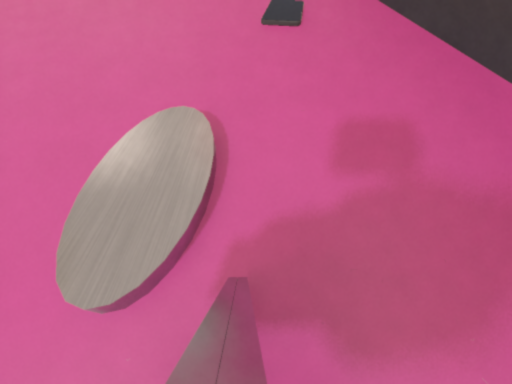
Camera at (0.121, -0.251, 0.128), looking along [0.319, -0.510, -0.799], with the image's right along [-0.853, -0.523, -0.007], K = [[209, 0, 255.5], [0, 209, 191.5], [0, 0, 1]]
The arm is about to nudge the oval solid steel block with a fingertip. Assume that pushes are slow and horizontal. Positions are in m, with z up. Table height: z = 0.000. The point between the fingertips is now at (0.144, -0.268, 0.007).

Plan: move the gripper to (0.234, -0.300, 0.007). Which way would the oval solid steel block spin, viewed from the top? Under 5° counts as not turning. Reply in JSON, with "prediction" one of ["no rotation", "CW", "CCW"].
{"prediction": "no rotation"}

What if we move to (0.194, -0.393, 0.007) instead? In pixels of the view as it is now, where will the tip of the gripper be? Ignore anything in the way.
(270, 133)
